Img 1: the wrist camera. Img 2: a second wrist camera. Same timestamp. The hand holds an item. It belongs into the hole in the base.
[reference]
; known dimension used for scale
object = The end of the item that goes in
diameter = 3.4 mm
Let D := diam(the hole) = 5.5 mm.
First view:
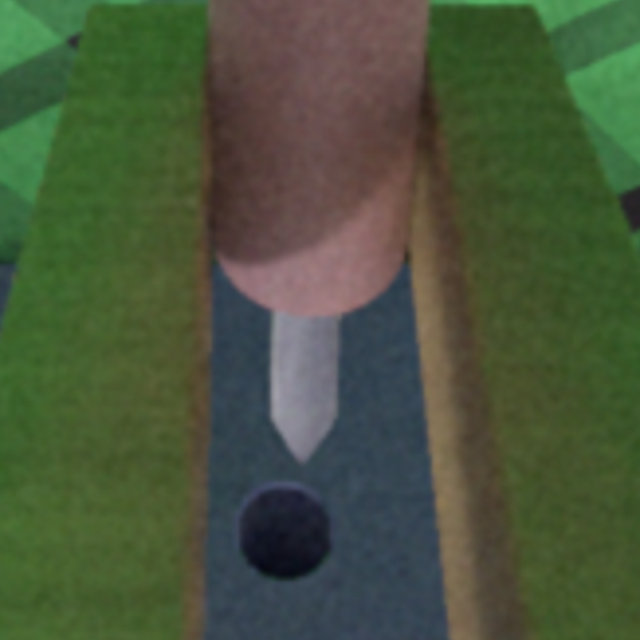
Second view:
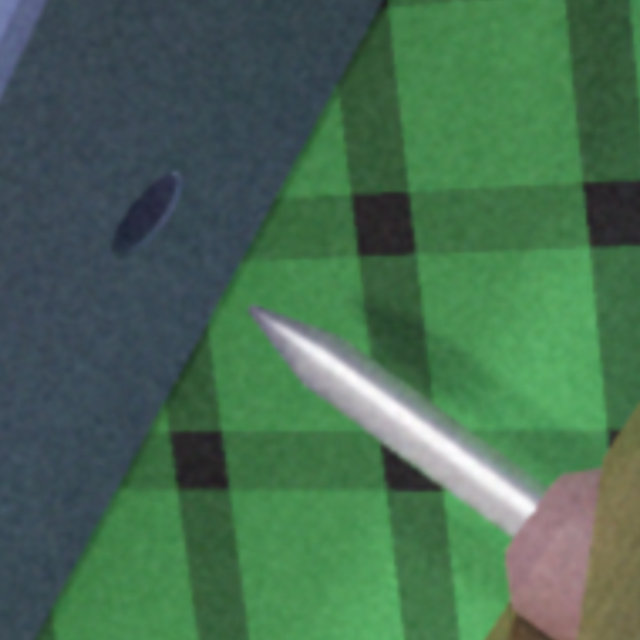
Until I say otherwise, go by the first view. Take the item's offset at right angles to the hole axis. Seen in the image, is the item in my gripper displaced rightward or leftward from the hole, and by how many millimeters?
Rightward, 0.9 mm
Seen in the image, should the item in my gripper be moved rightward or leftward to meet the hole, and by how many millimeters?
Leftward, 0.9 mm
